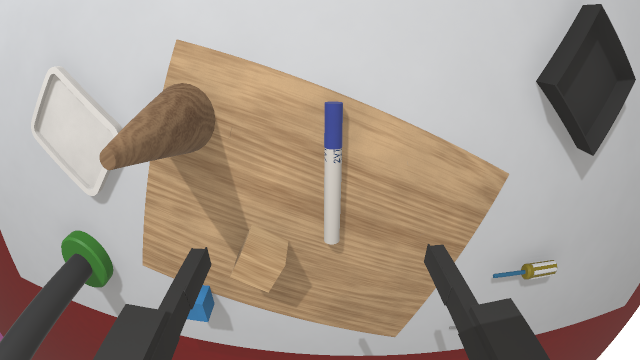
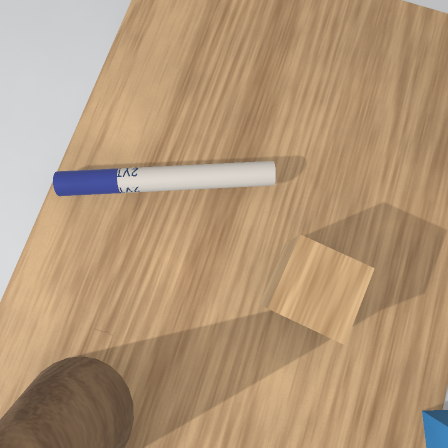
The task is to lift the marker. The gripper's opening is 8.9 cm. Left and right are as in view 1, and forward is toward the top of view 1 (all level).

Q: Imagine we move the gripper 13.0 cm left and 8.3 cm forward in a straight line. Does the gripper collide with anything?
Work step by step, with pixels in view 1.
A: Path of the gripper's tip: (317, 257) to (27, 79)
Height above the table: 16.8 cm to 16.8 cm
Nothing is in the way.
Answer: No.
